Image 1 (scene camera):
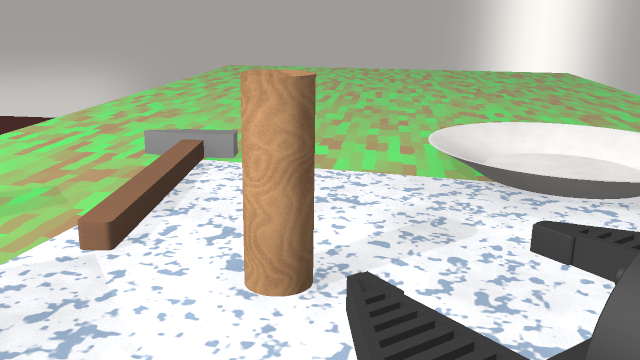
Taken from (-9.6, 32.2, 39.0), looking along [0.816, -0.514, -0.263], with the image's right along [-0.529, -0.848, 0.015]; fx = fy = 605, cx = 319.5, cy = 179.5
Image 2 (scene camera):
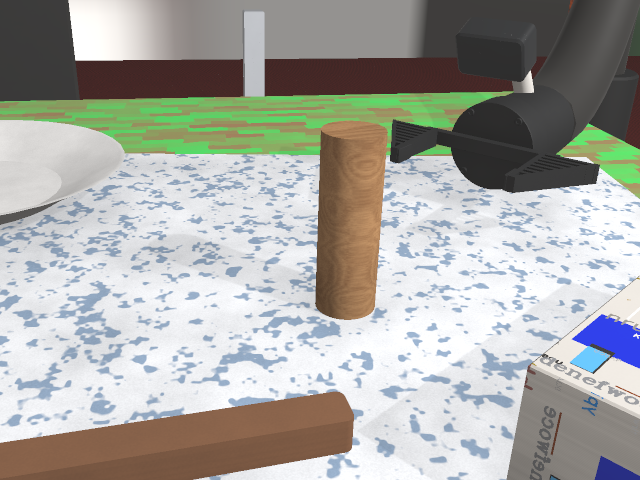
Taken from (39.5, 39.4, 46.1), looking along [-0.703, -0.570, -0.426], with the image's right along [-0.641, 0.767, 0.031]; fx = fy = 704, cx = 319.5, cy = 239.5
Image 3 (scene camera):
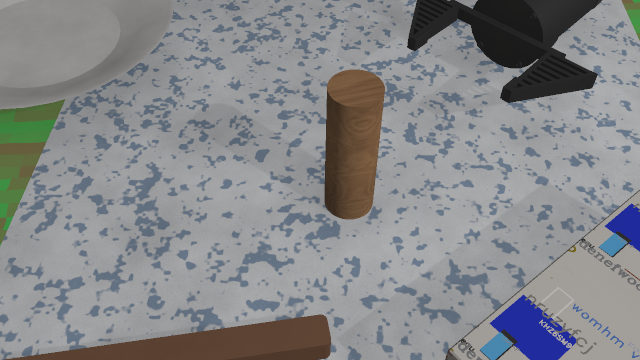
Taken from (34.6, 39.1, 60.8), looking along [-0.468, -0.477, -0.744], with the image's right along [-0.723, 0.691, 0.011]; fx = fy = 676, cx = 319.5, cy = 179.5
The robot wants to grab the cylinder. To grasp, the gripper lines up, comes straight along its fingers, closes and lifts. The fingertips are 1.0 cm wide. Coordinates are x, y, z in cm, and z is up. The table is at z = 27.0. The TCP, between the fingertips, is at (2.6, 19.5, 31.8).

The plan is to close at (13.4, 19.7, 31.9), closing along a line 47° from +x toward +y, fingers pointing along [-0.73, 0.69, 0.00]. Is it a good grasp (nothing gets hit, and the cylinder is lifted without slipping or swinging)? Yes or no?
Yes
